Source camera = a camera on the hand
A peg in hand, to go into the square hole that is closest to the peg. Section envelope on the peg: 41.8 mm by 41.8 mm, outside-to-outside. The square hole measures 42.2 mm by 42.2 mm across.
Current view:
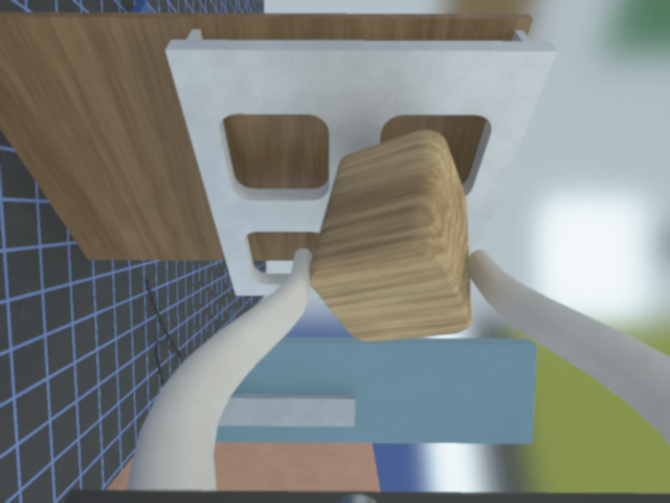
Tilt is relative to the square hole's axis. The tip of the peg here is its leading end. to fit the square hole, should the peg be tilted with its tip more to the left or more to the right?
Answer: left

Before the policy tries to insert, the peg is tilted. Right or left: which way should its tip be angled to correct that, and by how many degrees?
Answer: Left, 10 degrees

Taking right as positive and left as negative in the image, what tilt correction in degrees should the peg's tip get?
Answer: -10°

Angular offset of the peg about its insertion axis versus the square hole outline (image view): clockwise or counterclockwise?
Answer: counterclockwise

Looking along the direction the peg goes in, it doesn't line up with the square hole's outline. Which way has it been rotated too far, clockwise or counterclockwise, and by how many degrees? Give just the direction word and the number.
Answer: counterclockwise 28

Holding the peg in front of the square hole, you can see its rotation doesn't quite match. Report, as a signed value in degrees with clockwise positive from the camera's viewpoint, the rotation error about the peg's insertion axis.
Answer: -28 degrees

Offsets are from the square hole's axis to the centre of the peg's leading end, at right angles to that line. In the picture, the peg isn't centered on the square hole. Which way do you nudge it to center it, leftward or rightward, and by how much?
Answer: Rightward, 11.9 mm

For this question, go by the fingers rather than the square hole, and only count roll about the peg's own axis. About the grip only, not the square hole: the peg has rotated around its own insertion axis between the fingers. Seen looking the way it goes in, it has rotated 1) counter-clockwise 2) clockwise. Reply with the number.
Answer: 1

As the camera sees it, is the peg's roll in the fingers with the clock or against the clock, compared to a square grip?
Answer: against the clock

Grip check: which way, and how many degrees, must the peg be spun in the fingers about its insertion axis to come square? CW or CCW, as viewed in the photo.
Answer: CW 28°
